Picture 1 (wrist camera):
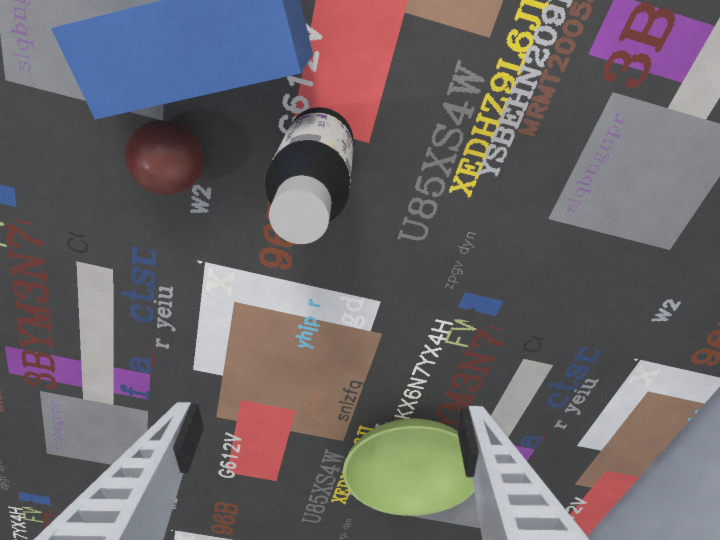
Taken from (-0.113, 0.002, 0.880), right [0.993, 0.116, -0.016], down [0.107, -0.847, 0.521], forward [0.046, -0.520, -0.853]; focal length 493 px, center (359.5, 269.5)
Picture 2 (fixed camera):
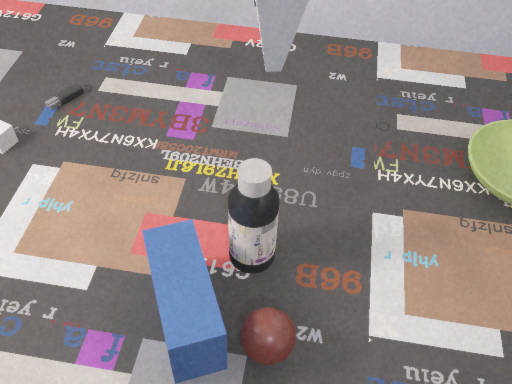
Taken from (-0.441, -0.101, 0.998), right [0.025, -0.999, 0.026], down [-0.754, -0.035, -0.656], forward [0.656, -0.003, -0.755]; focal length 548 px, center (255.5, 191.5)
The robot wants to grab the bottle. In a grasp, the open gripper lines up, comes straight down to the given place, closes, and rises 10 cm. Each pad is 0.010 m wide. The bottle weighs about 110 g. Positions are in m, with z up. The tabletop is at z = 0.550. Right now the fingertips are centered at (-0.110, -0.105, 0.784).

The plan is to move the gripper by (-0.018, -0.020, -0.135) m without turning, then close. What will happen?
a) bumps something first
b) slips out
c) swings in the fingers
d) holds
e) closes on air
e
